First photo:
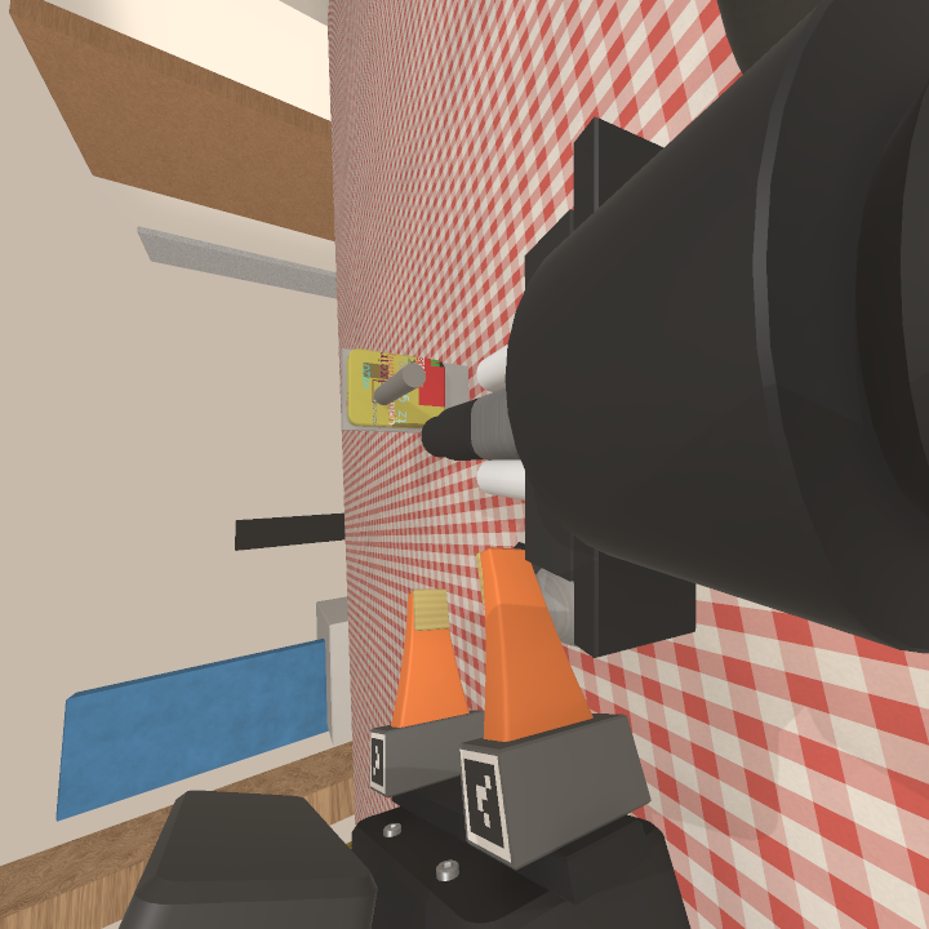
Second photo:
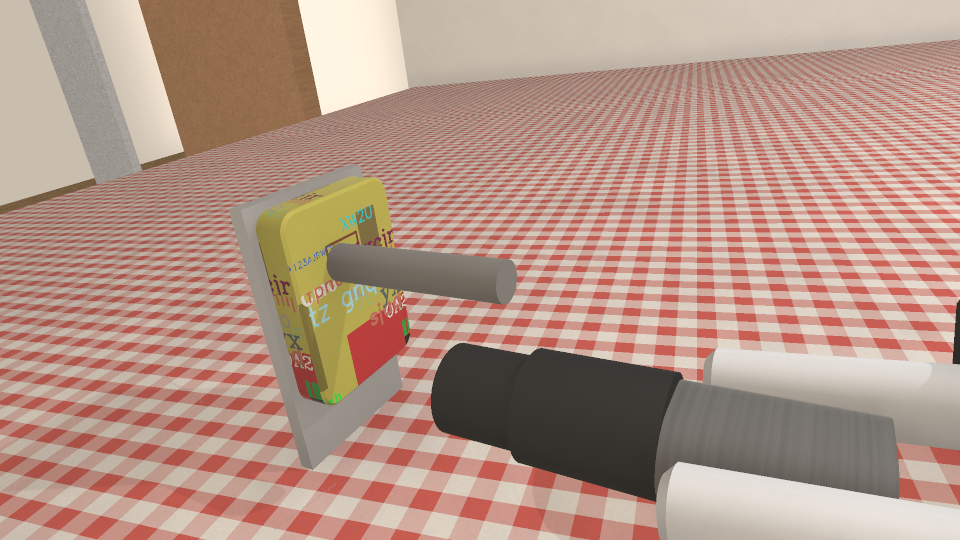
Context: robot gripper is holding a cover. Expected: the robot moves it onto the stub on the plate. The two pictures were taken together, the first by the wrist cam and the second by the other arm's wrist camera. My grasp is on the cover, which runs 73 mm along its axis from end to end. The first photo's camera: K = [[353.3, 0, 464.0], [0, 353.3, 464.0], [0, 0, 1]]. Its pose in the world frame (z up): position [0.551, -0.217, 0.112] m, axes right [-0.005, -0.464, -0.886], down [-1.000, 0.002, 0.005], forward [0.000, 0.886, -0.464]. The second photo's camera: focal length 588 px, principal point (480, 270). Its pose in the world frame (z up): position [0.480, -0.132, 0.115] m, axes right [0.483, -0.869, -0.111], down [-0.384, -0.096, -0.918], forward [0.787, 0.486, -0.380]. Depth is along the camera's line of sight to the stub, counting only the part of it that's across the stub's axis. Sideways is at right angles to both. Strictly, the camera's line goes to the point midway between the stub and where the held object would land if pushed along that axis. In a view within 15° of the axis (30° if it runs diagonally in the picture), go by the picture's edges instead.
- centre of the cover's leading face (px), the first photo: (440, 436)
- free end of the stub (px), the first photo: (414, 375)
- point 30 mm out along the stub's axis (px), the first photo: (442, 356)
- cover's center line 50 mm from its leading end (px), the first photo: (502, 425)
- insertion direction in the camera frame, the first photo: [-0.46, 0.00, 0.89]
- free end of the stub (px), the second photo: (506, 282)
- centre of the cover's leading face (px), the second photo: (455, 387)
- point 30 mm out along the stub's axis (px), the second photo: (635, 297)
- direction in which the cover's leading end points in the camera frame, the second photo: [-0.87, -0.10, 0.49]
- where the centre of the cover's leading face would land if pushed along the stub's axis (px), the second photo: (454, 387)
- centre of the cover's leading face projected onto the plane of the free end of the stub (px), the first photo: (439, 436)
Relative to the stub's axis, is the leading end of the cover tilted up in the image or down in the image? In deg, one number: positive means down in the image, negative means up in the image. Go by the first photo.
0
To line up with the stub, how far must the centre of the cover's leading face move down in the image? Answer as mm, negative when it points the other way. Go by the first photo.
-29.0
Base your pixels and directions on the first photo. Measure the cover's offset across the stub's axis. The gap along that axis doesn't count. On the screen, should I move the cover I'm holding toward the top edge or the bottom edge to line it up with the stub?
top
